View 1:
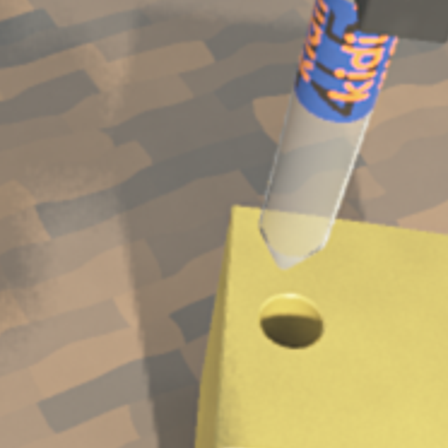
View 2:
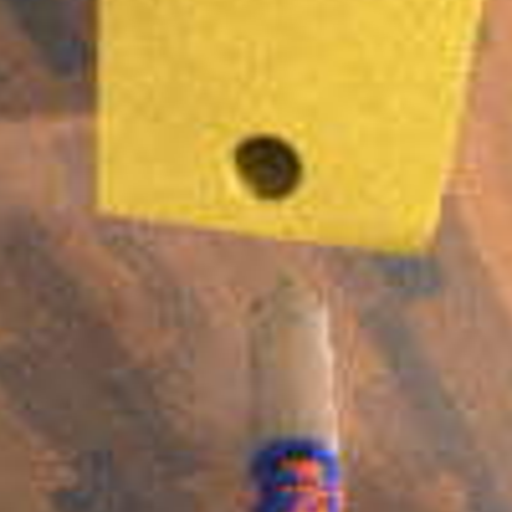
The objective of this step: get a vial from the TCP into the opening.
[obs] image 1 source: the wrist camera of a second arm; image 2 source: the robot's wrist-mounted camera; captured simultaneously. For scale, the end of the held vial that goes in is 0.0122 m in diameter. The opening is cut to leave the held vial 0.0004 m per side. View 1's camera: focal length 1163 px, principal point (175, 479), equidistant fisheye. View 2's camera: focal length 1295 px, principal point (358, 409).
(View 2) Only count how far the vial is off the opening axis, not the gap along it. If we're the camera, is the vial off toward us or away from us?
away from us

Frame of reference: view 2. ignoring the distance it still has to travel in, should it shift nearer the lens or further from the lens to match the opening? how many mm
nearer the lens, 5.3 mm

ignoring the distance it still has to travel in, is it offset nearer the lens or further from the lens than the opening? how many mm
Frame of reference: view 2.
further from the lens, 5.3 mm

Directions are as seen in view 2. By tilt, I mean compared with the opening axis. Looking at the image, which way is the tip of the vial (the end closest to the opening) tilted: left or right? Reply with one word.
left

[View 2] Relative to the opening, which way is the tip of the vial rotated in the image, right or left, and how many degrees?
Left, 6 degrees

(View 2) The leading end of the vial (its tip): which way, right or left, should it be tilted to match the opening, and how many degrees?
Right, 6°

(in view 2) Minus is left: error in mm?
6.6 mm
